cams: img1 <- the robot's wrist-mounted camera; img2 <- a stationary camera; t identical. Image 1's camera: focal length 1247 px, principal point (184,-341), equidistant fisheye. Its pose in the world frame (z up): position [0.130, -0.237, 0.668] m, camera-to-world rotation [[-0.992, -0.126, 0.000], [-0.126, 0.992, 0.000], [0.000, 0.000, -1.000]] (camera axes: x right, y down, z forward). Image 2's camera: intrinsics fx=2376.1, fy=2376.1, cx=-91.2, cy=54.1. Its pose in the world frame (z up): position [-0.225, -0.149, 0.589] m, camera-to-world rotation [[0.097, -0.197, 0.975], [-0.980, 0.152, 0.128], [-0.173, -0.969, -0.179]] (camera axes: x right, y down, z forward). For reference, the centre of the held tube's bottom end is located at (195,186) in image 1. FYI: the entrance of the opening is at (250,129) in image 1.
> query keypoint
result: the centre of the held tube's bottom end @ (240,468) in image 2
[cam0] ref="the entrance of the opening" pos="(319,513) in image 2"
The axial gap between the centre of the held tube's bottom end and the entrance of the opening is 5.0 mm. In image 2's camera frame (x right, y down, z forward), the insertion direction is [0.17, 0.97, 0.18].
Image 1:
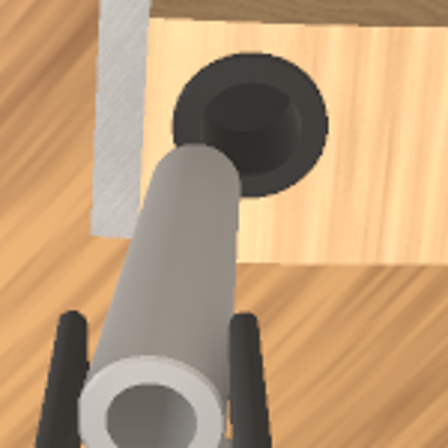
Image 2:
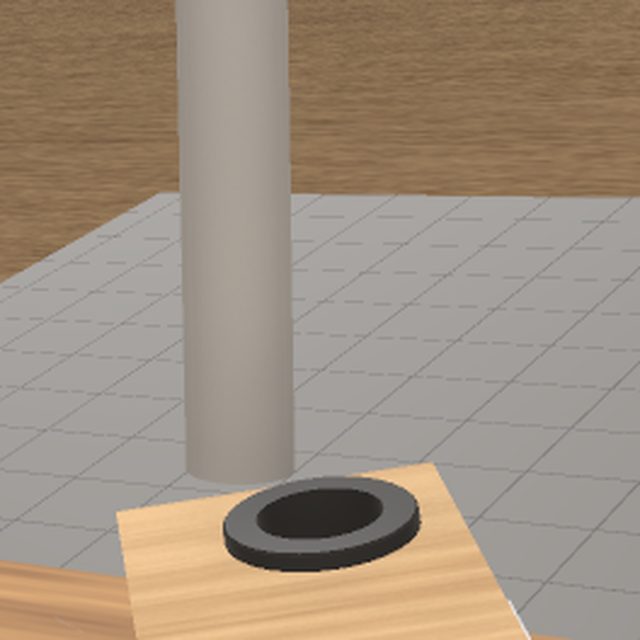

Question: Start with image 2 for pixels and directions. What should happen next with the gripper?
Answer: Swing the held tube's back end 8° left and 4° towards the camera, pivoting on its tip. Move the held tube 10.5 mm right and 8.9 mm towards the camera. Then push it straight in.
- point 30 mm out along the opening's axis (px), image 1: (260,197)
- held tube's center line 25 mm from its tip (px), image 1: (187,228)
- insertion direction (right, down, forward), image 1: [0.00, 0.00, 1.00]
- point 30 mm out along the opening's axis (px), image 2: (289,319)
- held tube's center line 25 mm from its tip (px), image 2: (237,305)
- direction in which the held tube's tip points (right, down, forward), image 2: [0.03, 0.99, 0.12]
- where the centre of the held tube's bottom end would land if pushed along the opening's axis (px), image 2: (245,499)
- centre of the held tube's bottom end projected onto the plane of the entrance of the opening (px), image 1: (195,176)

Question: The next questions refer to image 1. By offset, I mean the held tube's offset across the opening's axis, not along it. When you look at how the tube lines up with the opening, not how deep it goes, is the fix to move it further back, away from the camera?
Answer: No
